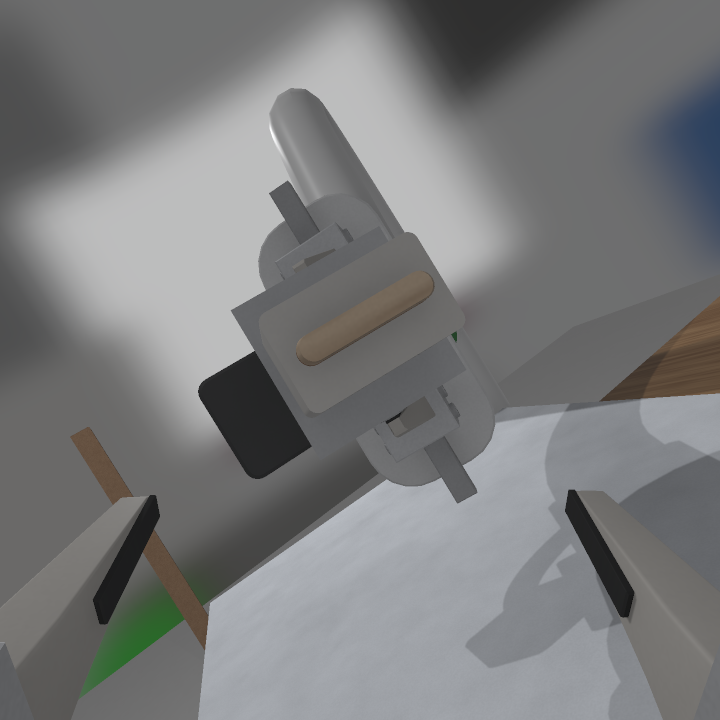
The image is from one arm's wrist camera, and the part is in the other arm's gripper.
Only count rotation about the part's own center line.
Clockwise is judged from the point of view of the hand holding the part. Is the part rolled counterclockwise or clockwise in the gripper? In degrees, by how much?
0 degrees
